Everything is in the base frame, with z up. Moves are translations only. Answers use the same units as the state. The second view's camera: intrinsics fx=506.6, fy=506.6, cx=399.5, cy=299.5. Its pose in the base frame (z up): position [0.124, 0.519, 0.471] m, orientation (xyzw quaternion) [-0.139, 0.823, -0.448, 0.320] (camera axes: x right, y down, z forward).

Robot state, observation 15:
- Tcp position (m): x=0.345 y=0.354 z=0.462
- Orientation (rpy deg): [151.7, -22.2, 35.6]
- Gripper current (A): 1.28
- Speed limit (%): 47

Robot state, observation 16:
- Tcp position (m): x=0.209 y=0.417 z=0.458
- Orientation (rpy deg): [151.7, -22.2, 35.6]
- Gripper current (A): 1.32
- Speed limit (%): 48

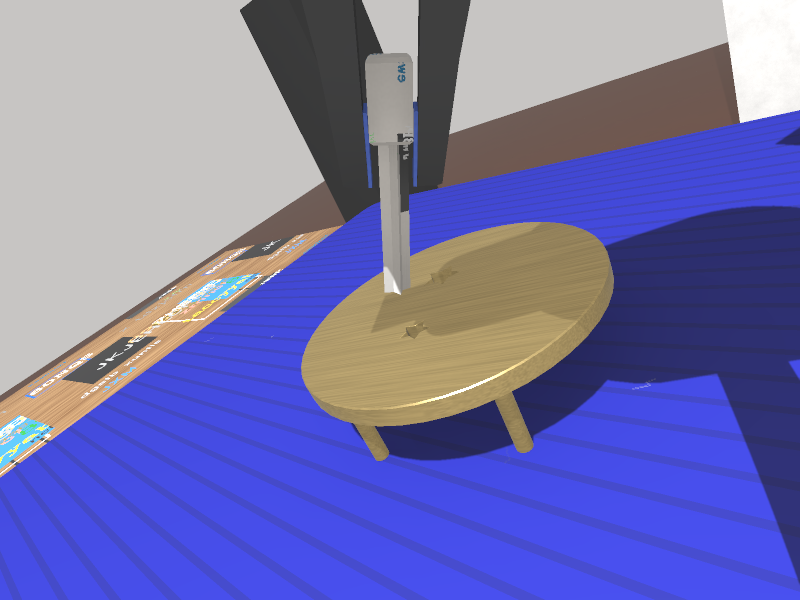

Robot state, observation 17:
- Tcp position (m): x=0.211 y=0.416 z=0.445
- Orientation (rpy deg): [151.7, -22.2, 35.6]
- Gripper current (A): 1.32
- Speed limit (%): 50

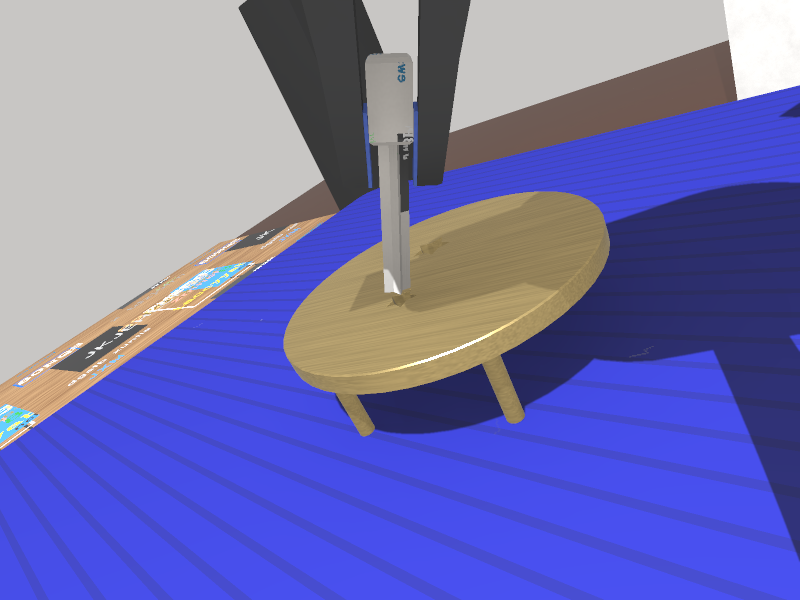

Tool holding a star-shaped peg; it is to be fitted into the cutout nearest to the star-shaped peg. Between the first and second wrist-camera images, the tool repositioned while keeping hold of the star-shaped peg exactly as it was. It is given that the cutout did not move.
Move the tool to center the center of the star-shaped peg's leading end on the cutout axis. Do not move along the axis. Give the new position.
x=0.211 y=0.416 z=0.445
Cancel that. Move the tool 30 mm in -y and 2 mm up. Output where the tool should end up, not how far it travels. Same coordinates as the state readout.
x=0.211 y=0.386 z=0.447
